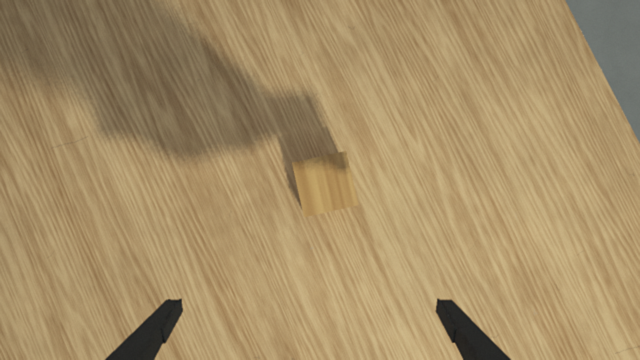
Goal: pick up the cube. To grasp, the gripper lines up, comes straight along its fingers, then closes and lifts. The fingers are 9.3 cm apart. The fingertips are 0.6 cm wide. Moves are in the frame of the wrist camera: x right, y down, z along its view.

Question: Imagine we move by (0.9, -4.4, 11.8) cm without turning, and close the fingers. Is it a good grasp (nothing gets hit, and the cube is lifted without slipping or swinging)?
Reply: Yes

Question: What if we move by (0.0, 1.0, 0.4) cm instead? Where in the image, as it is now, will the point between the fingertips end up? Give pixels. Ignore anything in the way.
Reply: (310, 329)

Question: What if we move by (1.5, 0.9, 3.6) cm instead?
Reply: (343, 296)

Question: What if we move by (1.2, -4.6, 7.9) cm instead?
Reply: (335, 179)

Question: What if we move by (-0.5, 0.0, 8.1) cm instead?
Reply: (305, 257)

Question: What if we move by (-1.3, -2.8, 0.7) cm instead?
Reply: (278, 226)

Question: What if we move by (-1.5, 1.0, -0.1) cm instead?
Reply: (269, 332)

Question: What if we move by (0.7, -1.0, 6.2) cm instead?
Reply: (325, 245)

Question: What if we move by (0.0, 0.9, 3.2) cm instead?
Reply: (312, 299)
